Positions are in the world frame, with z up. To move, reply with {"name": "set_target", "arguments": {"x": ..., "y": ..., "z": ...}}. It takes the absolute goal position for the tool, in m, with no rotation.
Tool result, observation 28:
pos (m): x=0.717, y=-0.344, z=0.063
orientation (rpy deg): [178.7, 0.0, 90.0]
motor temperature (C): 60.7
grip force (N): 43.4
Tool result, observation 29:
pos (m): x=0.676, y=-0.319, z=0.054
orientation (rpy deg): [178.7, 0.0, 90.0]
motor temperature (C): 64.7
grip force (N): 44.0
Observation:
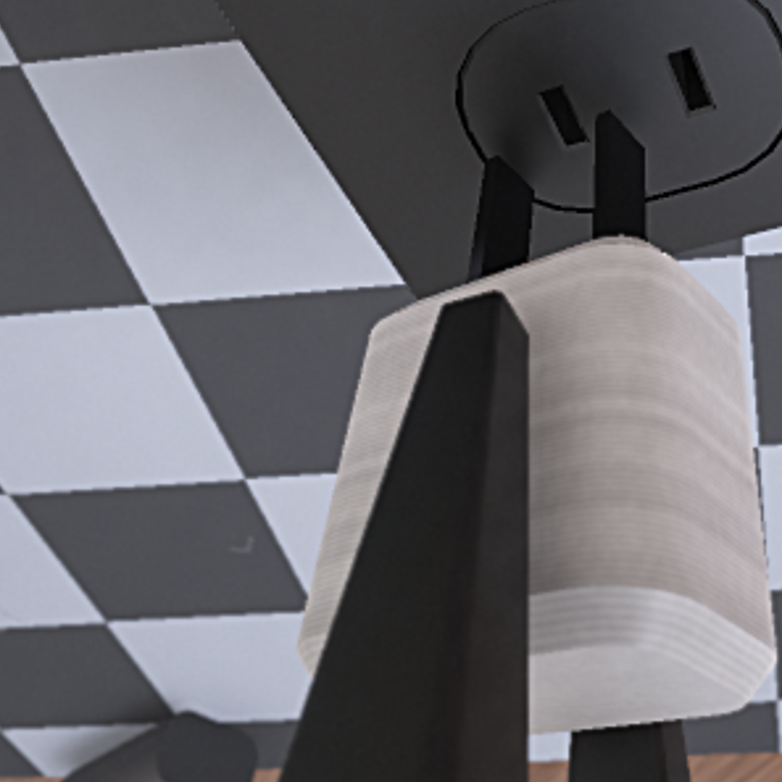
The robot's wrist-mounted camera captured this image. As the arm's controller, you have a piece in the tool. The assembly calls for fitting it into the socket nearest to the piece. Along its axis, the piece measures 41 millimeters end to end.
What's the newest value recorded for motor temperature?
64.7 C
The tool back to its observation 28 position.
{"name": "set_target", "arguments": {"x": 0.717, "y": -0.344, "z": 0.063}}
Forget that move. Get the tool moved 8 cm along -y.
{"name": "set_target", "arguments": {"x": 0.676, "y": -0.399, "z": 0.054}}
